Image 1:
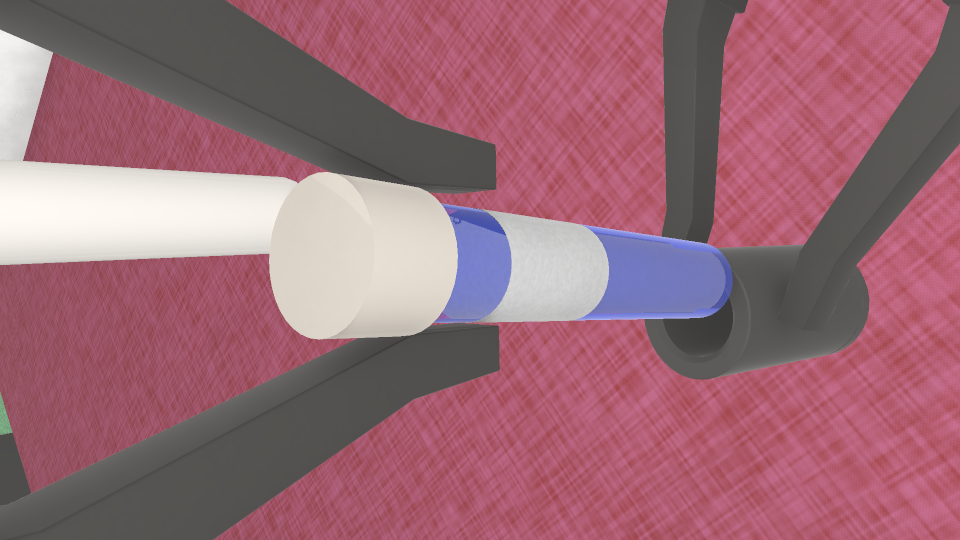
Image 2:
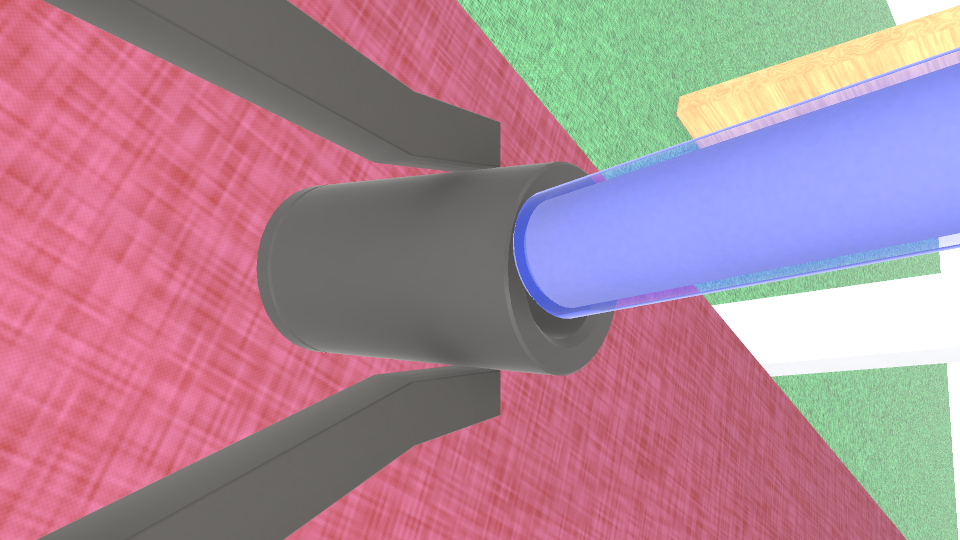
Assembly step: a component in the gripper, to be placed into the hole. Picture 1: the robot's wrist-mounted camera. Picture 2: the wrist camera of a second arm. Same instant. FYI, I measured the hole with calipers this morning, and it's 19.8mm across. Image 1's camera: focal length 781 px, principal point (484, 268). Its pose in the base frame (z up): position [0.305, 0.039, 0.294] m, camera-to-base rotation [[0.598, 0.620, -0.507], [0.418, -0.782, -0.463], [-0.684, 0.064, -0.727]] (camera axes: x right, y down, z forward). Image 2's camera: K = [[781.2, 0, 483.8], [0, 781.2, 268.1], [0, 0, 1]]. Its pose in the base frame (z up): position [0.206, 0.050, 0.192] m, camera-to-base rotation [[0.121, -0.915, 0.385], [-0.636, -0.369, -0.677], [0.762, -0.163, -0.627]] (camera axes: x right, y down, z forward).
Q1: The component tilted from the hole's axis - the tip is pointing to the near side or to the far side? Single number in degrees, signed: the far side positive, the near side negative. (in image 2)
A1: 8
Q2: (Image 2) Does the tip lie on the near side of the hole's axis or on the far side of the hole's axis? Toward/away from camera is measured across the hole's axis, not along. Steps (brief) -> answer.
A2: Image 2: tip at (554, 255), hole at (569, 268)
Image 1: tip at (698, 280), hole at (692, 314)
Let g be the gap along the axis, d the offset away from image 2's camera, and s the offset downward in image 2
s ≈ -1.8 mm
In image 2 it looks -2.0 mm out along the axis: 0.85 g + 0.53 d + 0.01 s = -2.0
In image 1 it looks -7.3 mm across the axis (down is positive): 0.91 d - 0.41 s = -7.3
Solving: g = 3.2 mm, d = -8.8 mm
Answer: near side
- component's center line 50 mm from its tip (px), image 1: (571, 272)
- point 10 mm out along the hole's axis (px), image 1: (664, 317)
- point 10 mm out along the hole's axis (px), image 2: (634, 268)
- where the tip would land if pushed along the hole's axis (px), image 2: (533, 255)
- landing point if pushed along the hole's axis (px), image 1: (707, 279)
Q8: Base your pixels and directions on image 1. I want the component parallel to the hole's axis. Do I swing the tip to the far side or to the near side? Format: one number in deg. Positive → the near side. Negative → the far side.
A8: 13
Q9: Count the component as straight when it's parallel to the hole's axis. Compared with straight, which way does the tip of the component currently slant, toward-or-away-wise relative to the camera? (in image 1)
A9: Away from the camera
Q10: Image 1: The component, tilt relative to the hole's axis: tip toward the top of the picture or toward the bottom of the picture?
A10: down
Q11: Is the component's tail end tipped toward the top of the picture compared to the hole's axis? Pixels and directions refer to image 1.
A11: yes
